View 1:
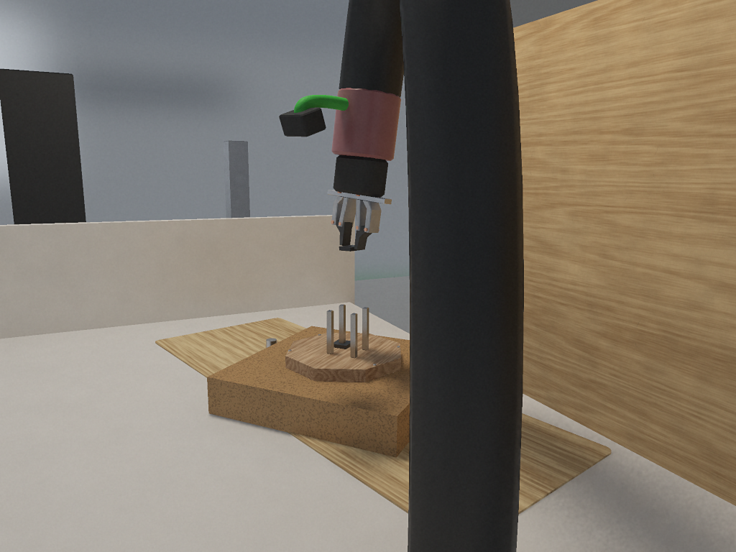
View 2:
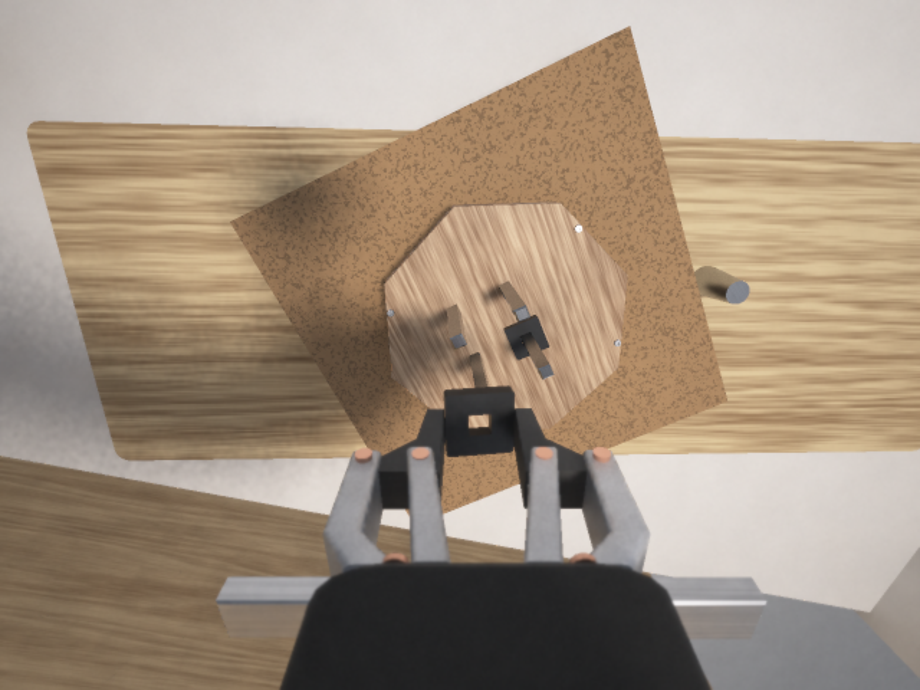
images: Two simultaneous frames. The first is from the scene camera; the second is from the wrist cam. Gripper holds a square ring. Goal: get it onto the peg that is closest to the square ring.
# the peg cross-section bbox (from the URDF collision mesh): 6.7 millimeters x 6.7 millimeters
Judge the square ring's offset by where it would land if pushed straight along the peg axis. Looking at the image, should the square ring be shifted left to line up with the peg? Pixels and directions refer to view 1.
No
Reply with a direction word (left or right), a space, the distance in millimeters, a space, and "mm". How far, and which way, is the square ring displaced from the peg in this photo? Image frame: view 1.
left 3.6 mm
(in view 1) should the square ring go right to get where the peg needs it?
yes
